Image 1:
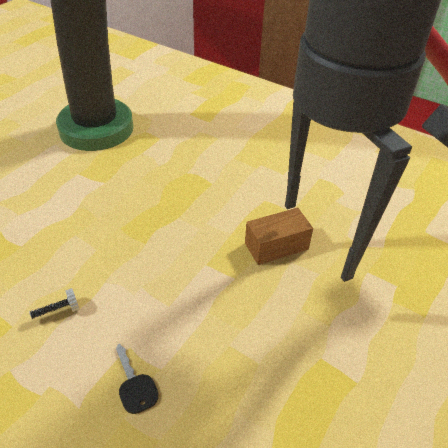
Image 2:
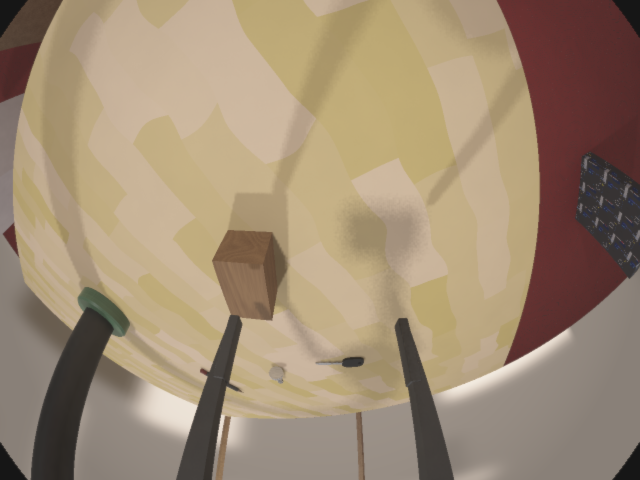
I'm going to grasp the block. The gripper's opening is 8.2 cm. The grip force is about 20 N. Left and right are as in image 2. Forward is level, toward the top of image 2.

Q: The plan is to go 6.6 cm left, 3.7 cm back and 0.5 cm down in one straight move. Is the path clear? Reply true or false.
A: true
